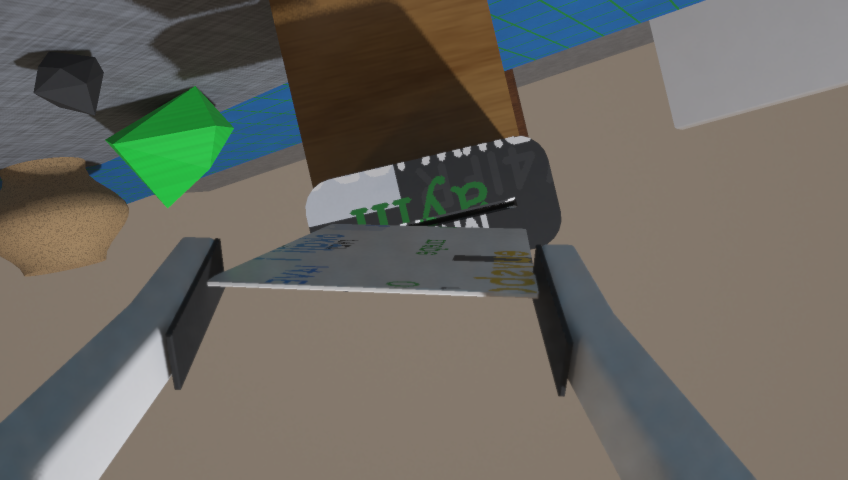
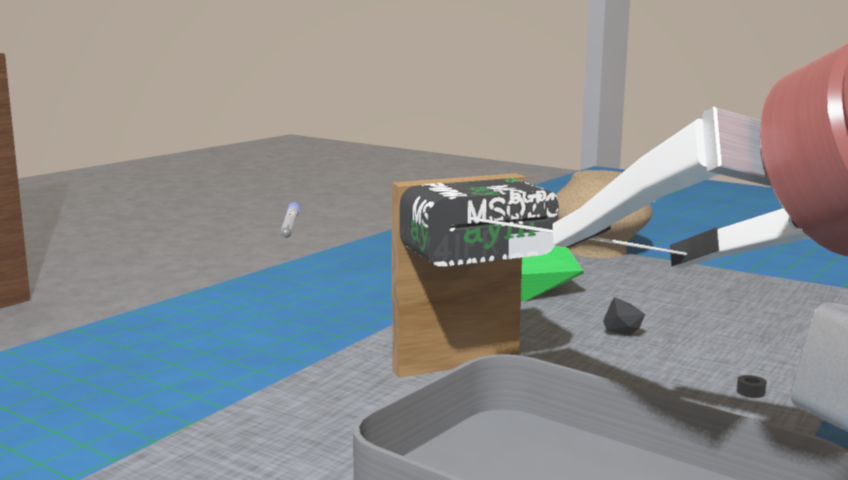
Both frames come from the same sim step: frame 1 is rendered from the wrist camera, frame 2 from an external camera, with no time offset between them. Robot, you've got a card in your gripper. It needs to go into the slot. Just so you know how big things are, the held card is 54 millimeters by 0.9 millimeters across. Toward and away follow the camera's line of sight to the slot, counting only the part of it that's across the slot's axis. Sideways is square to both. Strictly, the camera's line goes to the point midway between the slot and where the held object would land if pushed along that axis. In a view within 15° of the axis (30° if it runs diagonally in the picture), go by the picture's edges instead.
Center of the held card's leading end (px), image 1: (427, 227)
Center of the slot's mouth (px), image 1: (425, 223)
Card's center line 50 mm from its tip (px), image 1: (400, 255)
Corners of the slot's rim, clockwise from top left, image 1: (336, 241), (511, 200), (512, 205), (338, 246)
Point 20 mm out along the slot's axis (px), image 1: (427, 221)
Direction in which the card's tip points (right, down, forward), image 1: [0.13, -0.13, 0.98]
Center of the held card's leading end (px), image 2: (513, 225)
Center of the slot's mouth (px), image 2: (500, 222)
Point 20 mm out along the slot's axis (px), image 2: (519, 231)
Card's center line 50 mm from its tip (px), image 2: (584, 237)
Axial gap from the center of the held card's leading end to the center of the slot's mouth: 13.7 mm
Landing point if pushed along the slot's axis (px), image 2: (500, 219)
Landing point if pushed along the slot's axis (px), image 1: (426, 229)
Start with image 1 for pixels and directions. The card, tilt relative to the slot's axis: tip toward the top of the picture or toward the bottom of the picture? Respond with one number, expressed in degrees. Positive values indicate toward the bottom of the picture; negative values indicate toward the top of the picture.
-8
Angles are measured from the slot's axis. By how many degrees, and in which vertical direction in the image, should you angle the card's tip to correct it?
8° down
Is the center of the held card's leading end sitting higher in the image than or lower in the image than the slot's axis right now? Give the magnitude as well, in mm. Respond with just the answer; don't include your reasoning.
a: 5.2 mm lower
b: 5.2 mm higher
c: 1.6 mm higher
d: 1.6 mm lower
d
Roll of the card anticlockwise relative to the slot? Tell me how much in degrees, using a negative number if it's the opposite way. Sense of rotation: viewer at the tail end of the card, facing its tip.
-14
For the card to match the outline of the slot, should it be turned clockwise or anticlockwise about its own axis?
Anticlockwise
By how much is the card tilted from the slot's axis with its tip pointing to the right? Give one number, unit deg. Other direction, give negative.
8
